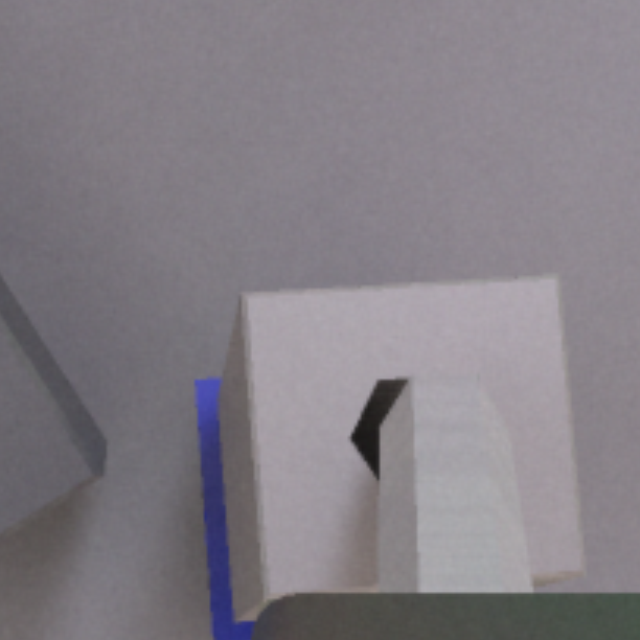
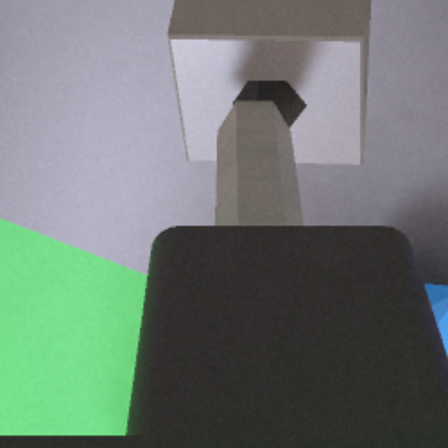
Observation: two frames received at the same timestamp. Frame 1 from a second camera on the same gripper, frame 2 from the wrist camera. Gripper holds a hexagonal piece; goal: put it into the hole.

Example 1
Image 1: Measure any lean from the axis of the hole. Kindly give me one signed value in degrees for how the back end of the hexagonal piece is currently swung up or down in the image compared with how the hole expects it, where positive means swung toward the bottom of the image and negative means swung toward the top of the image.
+27°
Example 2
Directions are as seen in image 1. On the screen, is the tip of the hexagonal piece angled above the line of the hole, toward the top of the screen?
Yes
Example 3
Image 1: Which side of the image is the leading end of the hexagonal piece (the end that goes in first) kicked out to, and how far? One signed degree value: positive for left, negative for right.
-6°
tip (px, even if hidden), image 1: (443, 425)
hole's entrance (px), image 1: (414, 434)
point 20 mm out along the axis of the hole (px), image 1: (453, 397)
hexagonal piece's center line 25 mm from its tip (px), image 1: (454, 568)
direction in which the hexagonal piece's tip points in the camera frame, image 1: [-0.01, -0.37, 0.93]
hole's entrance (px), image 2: (269, 104)
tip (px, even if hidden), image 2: (254, 130)
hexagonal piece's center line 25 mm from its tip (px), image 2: (258, 212)
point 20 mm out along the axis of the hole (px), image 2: (254, 229)
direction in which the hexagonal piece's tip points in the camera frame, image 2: [-0.01, -0.37, 0.93]
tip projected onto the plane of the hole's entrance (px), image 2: (257, 104)
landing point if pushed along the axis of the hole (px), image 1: (435, 432)
